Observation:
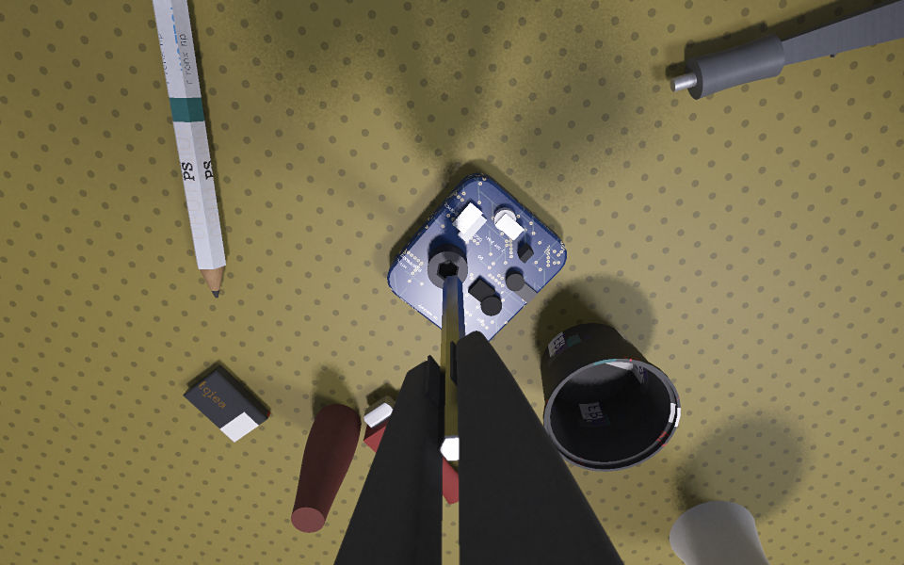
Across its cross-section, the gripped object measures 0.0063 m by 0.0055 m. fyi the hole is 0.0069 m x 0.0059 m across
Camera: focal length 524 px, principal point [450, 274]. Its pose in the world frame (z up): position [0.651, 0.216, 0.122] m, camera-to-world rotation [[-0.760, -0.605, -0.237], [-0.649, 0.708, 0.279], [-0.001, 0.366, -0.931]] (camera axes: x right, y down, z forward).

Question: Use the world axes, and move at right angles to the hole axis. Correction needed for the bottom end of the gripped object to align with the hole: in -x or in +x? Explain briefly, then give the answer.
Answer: Move right ≈ -1.7 mm, along [-0.76, -0.65, 0.00]
Move away from the camera ≈ 0.1 mm, along [-0.65, 0.76, 0.00]
x: -1.7 × -0.76 + 0.1 × -0.65 = 1.2 mm
=> +x

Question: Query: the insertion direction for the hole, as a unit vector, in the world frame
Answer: [0.00, 0.00, -1.00]

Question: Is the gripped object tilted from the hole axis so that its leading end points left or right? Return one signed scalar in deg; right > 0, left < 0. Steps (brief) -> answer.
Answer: Leading end at [452, 283]
50 mm back along its center line: [453, 363]
If it were straight, that would be at [453, 364]
The difference has a component of 0.2 px right
At about 4.26 px/mm, that's 0.2 / 4.26 = 0.0 mm
Its tail end leans asin(0.0 / 50) = 0° that way
=> 0

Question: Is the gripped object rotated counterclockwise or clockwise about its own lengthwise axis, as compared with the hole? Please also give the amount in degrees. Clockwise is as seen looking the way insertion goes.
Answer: Clockwise, 15°

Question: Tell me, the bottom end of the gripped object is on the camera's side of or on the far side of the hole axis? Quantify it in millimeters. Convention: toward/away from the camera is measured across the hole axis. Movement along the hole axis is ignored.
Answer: Camera's side, 0.1 mm

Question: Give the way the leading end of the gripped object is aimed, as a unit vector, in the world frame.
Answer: [0.00, 0.00, -1.00]

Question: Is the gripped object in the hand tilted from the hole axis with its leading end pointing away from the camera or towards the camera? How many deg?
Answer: 0°

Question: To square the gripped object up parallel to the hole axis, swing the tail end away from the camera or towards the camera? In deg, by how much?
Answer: 0°

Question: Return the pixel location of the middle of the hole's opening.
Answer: [447, 270]

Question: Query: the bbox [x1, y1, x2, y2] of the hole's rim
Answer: [438, 262, 456, 279]

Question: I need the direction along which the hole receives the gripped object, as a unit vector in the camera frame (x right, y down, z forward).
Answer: [0.00, -0.37, 0.93]

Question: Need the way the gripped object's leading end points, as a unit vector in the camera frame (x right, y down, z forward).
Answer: [0.00, -0.36, 0.93]

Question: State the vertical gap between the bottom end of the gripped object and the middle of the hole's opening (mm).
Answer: 11.1 mm

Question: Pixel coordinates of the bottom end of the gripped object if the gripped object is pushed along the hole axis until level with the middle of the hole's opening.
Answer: [452, 270]

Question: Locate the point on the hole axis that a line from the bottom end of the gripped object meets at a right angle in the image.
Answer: [447, 283]

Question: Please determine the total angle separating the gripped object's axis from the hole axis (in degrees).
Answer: 0°
